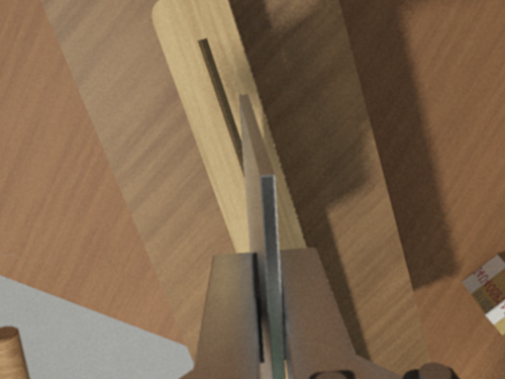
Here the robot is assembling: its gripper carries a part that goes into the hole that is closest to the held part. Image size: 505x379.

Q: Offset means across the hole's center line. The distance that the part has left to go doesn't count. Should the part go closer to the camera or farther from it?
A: Closer
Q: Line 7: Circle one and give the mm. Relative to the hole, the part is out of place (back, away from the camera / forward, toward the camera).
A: Back, away from the camera, 12.7 mm
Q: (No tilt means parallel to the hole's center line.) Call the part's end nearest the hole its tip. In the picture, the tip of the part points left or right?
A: left
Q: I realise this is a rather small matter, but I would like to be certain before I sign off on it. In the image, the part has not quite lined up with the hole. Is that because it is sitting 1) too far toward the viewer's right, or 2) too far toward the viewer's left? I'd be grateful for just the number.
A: 1
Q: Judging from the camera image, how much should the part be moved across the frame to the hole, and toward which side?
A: 1.3 mm toward the left
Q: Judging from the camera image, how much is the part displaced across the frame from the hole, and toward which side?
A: 1.3 mm toward the right
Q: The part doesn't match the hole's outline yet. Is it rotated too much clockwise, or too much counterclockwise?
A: It's rotated too much clockwise.
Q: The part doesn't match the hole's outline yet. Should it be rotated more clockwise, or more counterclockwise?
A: It should be rotated more counterclockwise.
